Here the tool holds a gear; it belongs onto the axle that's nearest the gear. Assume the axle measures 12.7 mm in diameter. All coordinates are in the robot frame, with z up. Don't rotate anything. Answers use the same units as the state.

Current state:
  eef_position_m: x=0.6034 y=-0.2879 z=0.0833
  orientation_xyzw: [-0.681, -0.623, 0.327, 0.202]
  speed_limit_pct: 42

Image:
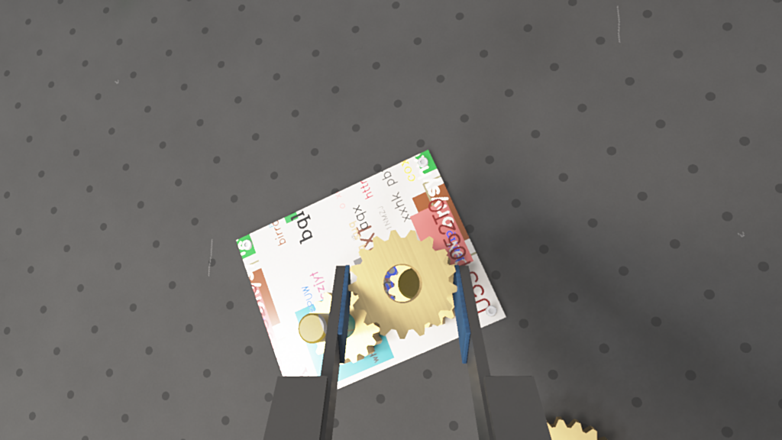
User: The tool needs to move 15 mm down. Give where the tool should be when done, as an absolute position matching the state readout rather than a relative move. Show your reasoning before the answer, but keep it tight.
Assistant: Now at x=0.6034 y=-0.2879 z=0.0833
Move by x=0.0000 y=0.0000 z=-0.0150
x: 0.6034 + 0.0000 = 0.6034
y: -0.2879 + 0.0000 = -0.2879
z: 0.0833 - 0.0150 = 0.0683
Final answer: x=0.6034 y=-0.2879 z=0.0683
